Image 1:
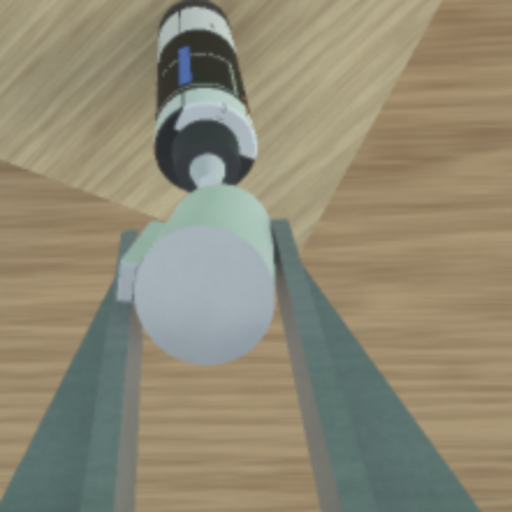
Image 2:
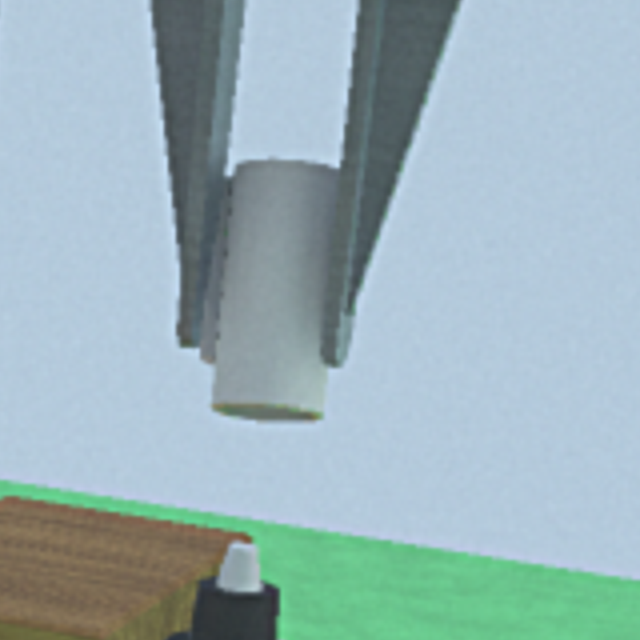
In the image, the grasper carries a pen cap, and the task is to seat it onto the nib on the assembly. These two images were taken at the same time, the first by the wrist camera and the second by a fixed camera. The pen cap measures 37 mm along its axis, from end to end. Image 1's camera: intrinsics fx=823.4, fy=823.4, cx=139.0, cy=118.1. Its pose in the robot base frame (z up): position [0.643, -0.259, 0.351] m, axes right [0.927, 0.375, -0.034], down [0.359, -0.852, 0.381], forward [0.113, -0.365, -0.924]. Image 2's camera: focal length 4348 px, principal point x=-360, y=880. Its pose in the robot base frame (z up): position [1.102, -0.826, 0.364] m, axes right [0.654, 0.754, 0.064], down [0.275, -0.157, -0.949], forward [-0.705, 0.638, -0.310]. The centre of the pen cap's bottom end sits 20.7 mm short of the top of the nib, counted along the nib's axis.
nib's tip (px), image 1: x=209, y=184
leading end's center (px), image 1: x=220, y=235
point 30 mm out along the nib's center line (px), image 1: x=217, y=272
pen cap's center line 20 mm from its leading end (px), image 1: x=212, y=262
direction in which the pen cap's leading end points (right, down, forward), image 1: [0.15, -0.06, 0.99]
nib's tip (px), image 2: x=243, y=546
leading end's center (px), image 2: x=266, y=413
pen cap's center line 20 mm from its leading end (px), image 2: x=279, y=283
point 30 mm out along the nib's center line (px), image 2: x=264, y=353
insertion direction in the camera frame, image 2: [-0.06, 0.95, 0.31]
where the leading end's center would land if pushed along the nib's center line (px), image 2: x=252, y=545
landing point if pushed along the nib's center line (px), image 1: x=214, y=179
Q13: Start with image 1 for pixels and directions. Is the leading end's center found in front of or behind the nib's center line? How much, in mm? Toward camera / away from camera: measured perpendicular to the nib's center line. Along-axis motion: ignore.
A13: 1 mm in front
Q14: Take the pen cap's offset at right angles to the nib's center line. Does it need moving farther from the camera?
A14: Yes.
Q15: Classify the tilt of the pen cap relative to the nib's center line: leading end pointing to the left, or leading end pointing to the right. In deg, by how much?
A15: 5° right
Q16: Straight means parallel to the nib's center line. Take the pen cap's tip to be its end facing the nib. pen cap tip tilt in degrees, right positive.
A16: 5
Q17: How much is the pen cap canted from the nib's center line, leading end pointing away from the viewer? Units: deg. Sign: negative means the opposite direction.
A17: 20
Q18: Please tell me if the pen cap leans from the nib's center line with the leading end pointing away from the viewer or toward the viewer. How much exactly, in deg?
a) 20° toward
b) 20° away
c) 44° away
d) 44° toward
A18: b
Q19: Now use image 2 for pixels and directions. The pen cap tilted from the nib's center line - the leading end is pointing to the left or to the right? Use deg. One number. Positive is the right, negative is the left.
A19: 1
